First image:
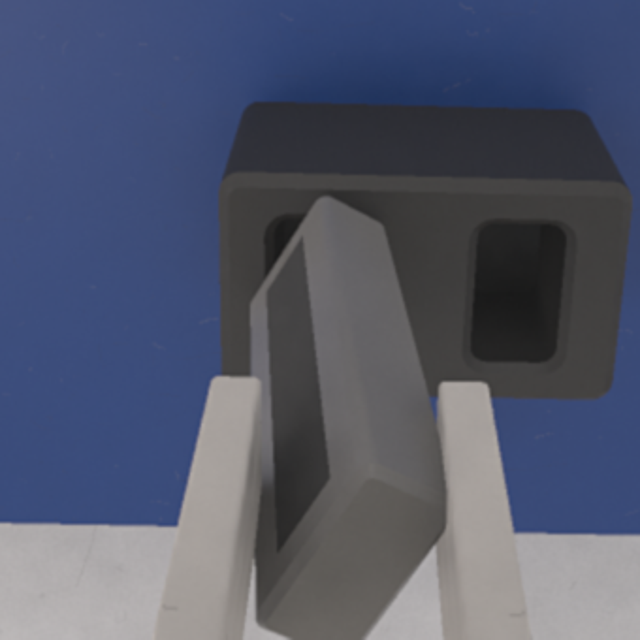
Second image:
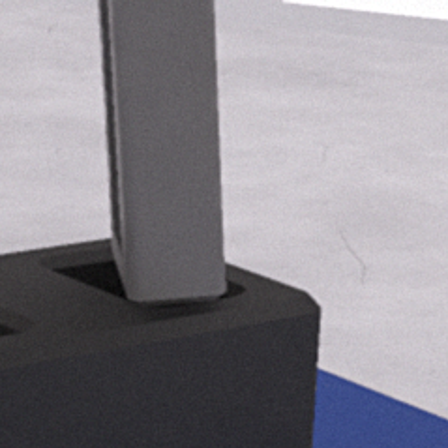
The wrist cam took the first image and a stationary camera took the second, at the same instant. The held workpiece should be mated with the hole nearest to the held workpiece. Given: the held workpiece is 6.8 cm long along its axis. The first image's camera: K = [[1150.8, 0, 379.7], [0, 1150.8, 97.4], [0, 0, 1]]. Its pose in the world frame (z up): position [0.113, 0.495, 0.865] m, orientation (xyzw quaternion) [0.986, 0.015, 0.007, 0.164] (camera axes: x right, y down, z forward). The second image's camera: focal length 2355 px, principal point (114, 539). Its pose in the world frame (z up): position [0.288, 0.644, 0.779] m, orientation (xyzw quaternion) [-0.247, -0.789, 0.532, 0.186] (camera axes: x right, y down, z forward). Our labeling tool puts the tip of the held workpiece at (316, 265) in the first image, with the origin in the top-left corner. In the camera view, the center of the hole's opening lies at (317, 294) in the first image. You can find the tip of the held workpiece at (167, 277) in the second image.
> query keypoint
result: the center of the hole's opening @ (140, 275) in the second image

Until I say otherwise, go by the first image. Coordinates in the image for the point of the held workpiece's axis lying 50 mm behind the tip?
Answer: (342, 461)

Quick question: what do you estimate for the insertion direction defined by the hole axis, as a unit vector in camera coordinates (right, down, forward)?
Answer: [-0.01, -0.32, 0.95]

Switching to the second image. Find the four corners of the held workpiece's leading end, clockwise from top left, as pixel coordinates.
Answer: (119, 255), (196, 248), (218, 299), (137, 307)

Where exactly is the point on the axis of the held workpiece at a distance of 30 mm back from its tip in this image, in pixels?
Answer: (156, 46)

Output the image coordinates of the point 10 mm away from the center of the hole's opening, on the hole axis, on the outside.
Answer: (142, 200)

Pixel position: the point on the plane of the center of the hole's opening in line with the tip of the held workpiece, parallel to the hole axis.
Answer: (167, 285)

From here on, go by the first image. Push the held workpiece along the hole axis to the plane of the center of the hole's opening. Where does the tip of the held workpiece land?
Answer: (317, 262)

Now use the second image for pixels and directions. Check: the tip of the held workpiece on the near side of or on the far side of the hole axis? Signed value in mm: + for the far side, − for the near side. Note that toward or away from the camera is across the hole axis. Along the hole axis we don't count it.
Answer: -4.4

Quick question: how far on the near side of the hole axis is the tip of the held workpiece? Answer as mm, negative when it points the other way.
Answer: 4.4

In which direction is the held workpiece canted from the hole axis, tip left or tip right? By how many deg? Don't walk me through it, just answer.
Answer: Right, 5°

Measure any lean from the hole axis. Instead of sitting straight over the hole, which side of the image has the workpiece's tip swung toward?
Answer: Right

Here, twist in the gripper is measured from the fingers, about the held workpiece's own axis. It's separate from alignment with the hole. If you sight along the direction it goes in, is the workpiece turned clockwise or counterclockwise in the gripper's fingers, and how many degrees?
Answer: Clockwise, 30 degrees

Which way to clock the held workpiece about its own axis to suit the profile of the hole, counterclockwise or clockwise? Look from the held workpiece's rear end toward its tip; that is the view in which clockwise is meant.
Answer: Counterclockwise

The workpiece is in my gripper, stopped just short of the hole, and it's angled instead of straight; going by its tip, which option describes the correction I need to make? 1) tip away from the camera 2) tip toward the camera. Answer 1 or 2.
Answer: 2

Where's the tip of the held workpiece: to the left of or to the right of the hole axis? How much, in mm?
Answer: Right, 3.6 mm

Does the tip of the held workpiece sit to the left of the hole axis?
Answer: No
